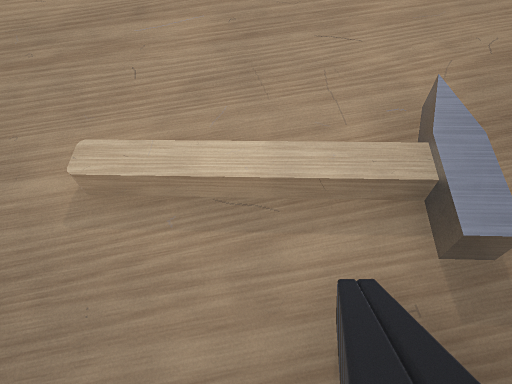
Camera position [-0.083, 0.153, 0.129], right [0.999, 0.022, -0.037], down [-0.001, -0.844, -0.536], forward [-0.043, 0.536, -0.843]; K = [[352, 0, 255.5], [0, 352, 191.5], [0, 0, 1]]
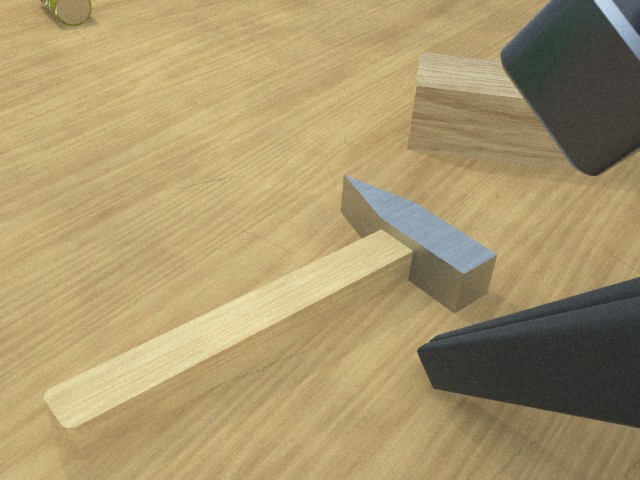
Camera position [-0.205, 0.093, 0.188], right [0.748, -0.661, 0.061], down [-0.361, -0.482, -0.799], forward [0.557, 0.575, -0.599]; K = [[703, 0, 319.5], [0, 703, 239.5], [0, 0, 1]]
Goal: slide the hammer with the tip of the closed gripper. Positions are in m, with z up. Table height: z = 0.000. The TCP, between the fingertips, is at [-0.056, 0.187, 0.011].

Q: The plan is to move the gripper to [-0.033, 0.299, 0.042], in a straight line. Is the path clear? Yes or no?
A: Yes
